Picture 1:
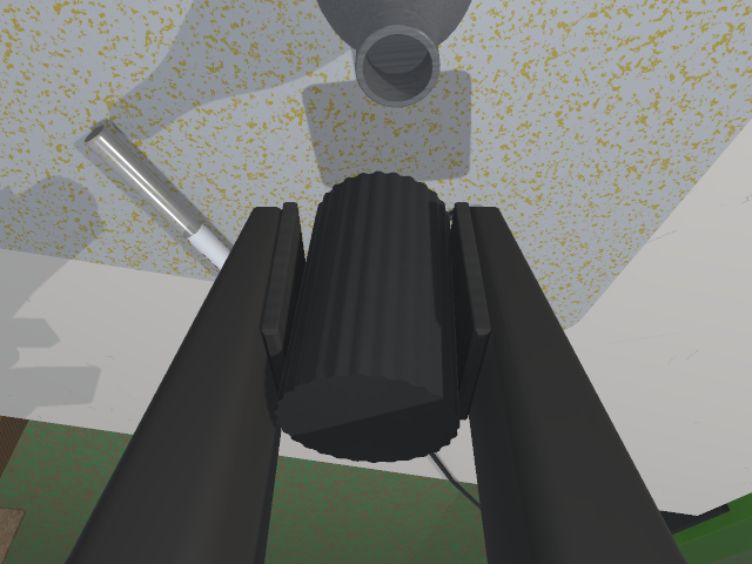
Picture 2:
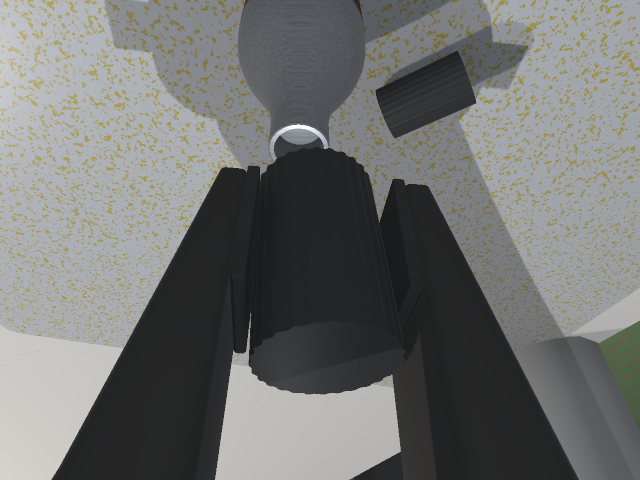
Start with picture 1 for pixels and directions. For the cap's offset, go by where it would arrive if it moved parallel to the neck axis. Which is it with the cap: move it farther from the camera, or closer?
Move it closer to the camera, 9.7 mm.

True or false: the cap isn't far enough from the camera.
False

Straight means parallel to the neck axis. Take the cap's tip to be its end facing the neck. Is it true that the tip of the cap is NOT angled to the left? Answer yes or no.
yes

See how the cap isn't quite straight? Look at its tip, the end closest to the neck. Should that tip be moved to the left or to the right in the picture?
Left

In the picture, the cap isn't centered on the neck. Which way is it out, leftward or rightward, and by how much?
Leftward, 2.3 mm

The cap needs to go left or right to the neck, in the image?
Right
